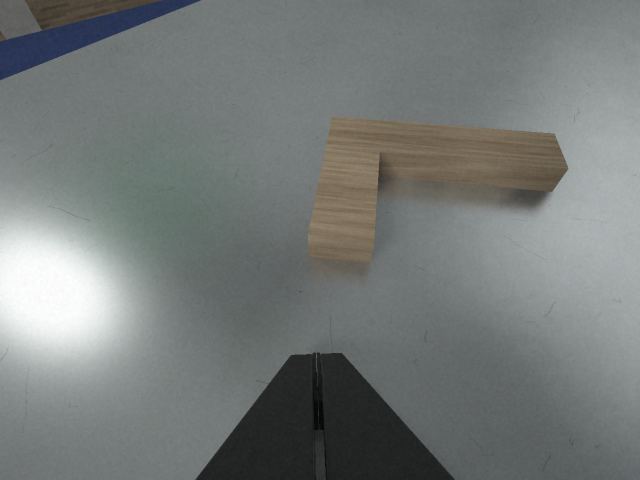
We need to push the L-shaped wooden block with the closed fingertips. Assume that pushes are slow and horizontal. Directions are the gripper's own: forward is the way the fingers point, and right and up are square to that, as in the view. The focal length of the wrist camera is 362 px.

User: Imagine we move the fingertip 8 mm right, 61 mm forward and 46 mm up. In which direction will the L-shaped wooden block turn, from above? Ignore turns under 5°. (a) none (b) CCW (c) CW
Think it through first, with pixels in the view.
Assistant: The push goes from [316, 365] to [327, 193].
In the view, it goes mostly up.
The center of mass is at [410, 167].
The push's line passes left of the center of mass.
Pushing up, left of the center of mass, turns it clockwise.
Answer: c
